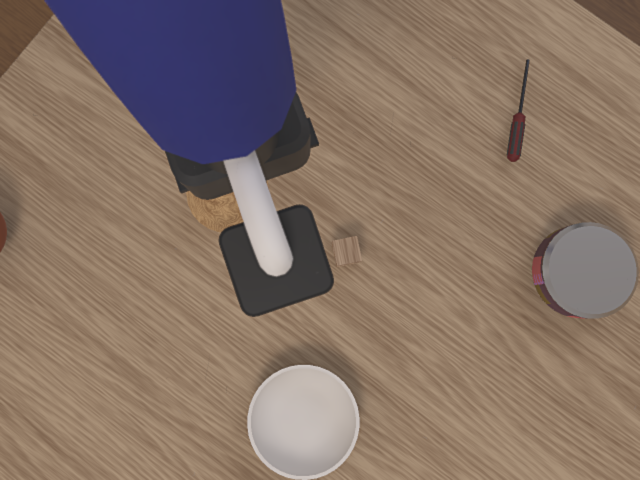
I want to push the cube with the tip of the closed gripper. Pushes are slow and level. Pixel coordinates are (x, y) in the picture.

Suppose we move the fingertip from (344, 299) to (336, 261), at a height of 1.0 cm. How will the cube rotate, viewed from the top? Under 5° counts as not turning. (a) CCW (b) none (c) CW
c
